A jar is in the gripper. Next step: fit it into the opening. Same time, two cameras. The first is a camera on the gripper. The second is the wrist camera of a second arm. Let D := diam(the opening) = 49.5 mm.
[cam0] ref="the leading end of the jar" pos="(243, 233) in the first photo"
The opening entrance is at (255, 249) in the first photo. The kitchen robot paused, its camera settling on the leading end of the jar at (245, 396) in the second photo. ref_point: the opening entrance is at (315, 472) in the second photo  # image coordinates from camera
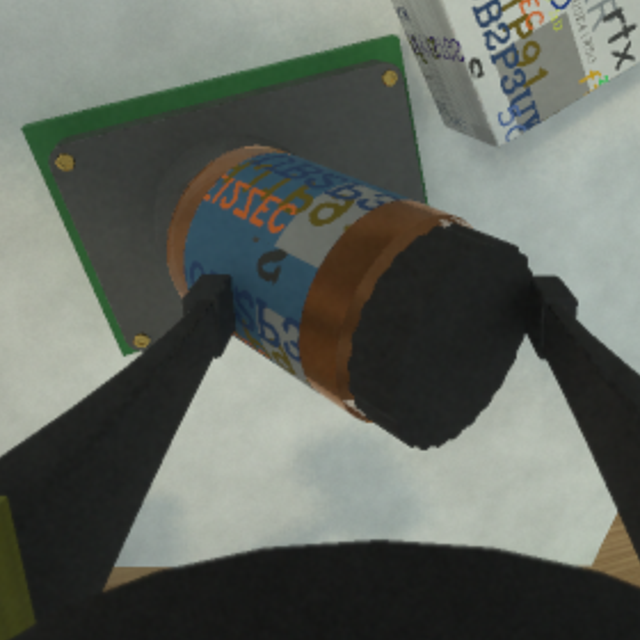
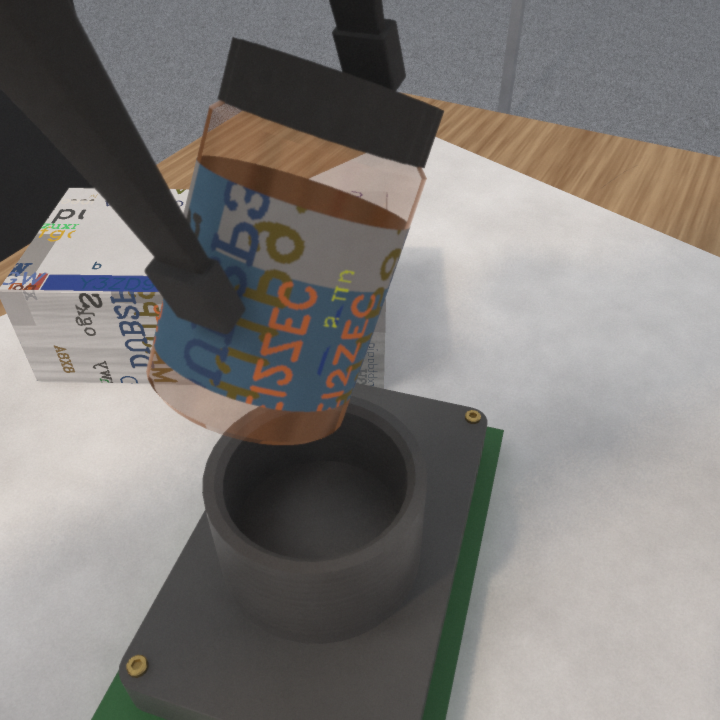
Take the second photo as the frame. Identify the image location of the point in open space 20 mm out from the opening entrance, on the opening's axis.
(311, 421)
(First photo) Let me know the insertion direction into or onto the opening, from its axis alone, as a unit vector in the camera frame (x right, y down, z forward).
[-0.32, -0.38, 0.87]
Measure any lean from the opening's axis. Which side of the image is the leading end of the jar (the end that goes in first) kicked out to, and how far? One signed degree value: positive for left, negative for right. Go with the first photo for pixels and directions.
25°
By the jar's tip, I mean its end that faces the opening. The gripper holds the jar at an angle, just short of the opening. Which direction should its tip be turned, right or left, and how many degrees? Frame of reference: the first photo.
Right, 25 degrees
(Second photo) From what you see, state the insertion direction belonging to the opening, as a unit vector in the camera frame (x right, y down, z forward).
[0.01, 0.74, 0.67]
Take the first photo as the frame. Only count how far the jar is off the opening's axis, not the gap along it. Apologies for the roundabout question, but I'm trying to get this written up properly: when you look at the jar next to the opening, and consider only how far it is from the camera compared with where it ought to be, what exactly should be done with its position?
Move it farther from the camera
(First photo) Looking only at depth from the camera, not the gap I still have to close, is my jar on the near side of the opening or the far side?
It's on the near side.
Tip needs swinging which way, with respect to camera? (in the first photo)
Away from the camera.
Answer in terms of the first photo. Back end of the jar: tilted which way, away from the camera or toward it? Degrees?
Away from the camera, 15°
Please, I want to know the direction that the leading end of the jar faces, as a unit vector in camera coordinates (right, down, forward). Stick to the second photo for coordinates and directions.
[-0.31, 0.90, 0.32]
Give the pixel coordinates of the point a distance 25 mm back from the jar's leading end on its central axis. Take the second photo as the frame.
(273, 301)
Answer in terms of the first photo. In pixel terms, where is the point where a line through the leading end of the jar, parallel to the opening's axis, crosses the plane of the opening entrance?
(232, 206)
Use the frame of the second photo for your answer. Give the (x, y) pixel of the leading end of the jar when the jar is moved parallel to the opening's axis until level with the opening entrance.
(257, 466)
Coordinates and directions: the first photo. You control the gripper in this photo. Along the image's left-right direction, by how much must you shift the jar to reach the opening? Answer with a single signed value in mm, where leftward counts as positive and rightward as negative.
-1 mm
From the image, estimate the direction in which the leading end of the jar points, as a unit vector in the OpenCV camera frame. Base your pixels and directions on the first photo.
[-0.73, -0.37, 0.58]
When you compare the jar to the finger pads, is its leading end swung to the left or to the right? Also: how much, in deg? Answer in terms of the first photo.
46° left
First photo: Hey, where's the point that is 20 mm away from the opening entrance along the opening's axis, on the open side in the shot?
(265, 271)
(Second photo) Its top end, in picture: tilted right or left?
right
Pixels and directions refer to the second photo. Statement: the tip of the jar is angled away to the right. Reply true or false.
false
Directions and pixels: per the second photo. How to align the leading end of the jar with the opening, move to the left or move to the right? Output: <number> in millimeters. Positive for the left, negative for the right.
-15
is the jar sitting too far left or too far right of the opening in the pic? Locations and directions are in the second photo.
too far left
